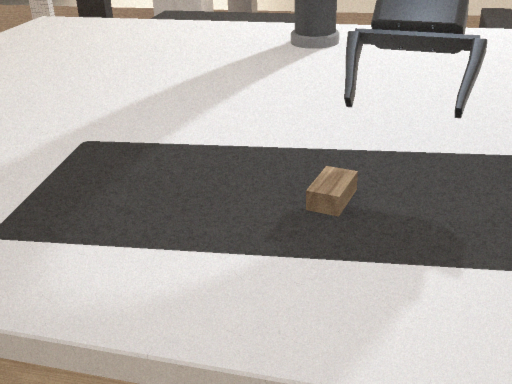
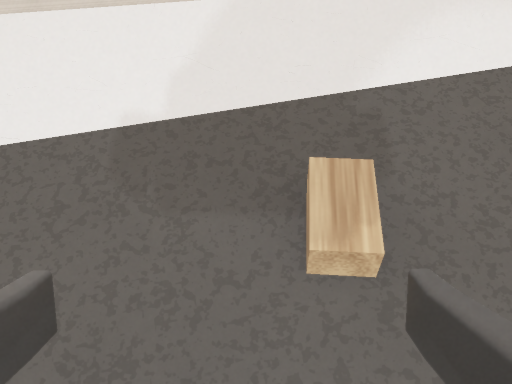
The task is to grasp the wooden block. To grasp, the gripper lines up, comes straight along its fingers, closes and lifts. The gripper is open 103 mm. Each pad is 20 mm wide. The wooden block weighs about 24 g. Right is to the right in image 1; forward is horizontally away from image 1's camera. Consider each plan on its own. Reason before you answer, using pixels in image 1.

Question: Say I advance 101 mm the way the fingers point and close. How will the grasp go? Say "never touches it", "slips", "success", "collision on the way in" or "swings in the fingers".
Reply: Open fingertips: (330, 191) and (437, 207)
Their height above the table: 8 mm
Way in: a finger hits the wooden block at (331, 166).
Answer: collision on the way in

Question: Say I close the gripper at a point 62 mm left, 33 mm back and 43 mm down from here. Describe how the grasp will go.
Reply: Open fingertips: (293, 156) and (394, 169)
Their height above the table: 30 mm
Way in: clear.
Between the pads: nothing. They close 2 mm short of it.
Answer: The fingers miss it, and close on air.

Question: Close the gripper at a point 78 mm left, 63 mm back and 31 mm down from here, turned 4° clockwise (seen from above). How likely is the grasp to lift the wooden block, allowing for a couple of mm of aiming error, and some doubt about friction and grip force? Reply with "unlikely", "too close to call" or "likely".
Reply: Open fingertips: (279, 156) and (383, 174)
Their height above the table: 42 mm
Way in: clear.
Between the pads: nothing. They close 18 mm to the side of it.
Answer: unlikely

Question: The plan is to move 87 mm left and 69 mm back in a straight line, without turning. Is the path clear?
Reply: Path of the gripper's tip: (401, 107) to (322, 137)
Height above the table: 73 mm to 73 mm
Nothing is in the way.
Answer: Yes

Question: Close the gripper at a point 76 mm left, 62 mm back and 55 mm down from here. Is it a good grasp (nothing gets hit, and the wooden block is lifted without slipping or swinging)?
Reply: Open fingertips: (280, 178) and (384, 194)
Their height above the table: 19 mm
Way in: clear.
The fingers overlap it by 16 mm from their tips.
Width at the pads: 33 mm
Once gripped, the pads press on it head-on.
Weight: about 24 g
Center of mass: (332, 190)
The pads can hold that.
Answer: Yes.
